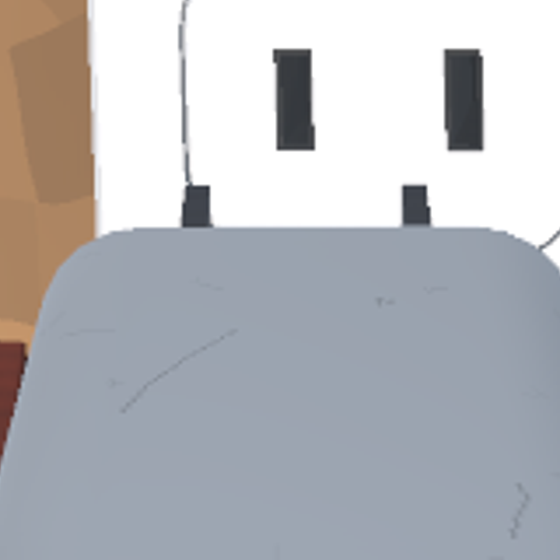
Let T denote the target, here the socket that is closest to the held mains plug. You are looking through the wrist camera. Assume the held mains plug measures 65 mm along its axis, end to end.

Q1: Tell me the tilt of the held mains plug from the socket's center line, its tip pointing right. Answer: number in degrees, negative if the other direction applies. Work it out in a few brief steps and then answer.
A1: Tip at (305, 233)
30 mm back along its center line: (309, 453)
If it were straight, that would be at (210, 383)
The difference has a component of 98.1 px right
At about 20.76 px/mm, that's 98.1 / 20.76 = 4.7 mm
Its back end leans asin(4.7 / 30) = 9° that way, so its tip points left
Answer: -9

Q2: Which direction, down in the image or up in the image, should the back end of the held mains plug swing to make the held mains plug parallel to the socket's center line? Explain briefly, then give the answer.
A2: Tip at (305, 233)
30 mm back along its center line: (309, 453)
If it were straight, that would be at (210, 383)
The difference has a component of 66.7 px down in the image
At about 20.69 px/mm, that's 66.7 / 20.69 = 3.2 mm
Its back end leans asin(3.2 / 30) = 6° that way, so its tip points up in the image
Answer: up
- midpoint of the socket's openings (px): (378, 100)
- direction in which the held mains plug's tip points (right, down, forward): [0.06, -0.15, 0.99]
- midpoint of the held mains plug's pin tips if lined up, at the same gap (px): (296, 224)
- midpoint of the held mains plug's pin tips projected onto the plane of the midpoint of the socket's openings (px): (385, 107)
